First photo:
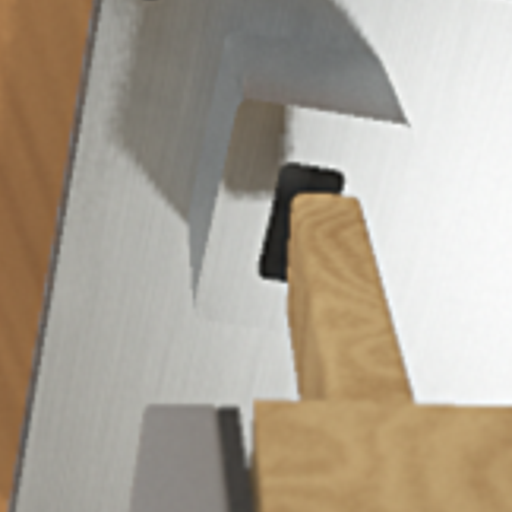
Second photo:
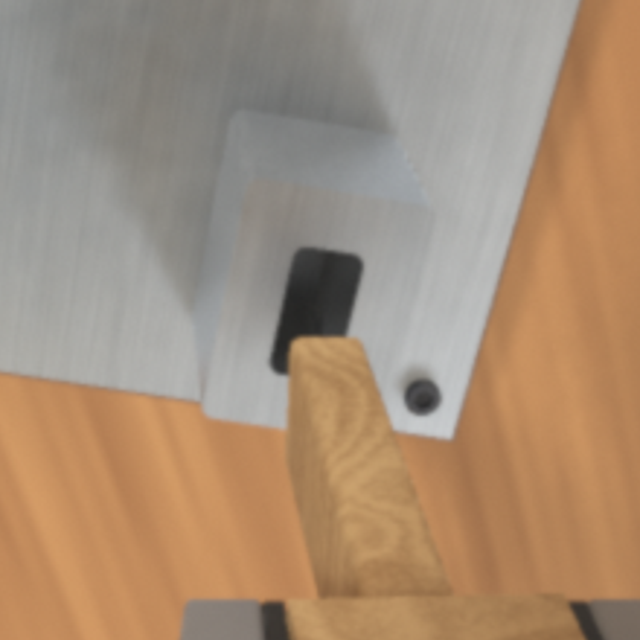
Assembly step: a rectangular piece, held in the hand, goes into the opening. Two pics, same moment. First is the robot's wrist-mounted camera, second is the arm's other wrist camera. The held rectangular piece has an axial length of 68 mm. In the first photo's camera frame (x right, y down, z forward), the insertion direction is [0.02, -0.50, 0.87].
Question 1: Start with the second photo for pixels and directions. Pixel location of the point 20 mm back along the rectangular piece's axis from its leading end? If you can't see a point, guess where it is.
[354, 509]
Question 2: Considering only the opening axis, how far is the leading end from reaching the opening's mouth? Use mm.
15 mm
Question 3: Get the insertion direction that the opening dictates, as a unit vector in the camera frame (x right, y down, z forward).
[-0.02, -0.53, 0.85]
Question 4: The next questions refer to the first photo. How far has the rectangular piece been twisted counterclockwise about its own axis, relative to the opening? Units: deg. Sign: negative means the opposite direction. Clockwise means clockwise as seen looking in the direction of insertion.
9.7
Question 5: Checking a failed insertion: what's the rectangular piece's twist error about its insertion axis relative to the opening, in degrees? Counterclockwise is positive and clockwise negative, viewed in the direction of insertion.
9.7°
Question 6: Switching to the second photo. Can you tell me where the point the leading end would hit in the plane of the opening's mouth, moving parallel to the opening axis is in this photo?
[307, 341]
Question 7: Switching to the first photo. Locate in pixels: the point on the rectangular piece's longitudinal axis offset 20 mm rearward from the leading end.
[341, 347]
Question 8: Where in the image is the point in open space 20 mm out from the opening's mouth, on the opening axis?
[319, 308]
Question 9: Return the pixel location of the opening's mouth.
[300, 225]
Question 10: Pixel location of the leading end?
[323, 258]
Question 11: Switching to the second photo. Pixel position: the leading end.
[323, 402]
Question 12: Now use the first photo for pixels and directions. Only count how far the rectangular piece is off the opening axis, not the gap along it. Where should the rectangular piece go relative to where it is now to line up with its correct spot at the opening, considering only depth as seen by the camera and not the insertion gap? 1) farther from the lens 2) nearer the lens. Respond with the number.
1
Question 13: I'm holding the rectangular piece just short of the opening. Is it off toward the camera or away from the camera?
It's off toward the camera.
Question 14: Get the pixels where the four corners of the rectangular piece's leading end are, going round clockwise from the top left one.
[292, 194], [362, 195], [352, 321], [285, 319]
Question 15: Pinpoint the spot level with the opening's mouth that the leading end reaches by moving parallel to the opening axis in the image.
[308, 201]
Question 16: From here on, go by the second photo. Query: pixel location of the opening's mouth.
[315, 315]
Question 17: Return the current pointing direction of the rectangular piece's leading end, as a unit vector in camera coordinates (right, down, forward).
[-0.04, -0.55, 0.84]
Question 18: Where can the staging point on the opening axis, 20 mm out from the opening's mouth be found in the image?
[339, 399]
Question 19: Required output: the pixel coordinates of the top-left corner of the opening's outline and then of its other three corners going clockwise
[295, 244], [366, 255], [335, 383], [266, 372]
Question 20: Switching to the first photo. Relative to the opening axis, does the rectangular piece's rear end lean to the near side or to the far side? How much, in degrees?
Near side, 1.8 deg
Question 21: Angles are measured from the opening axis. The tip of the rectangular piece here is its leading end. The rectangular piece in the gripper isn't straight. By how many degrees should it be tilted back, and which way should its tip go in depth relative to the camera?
1.8°, tip toward the camera
